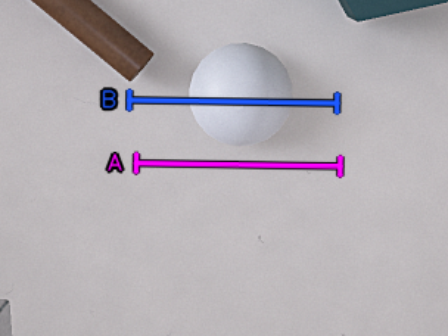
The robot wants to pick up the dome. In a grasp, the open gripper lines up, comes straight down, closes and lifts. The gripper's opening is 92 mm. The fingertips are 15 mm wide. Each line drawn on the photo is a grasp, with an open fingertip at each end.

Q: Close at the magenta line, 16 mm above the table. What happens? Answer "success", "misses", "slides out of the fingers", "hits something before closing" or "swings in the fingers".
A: misses
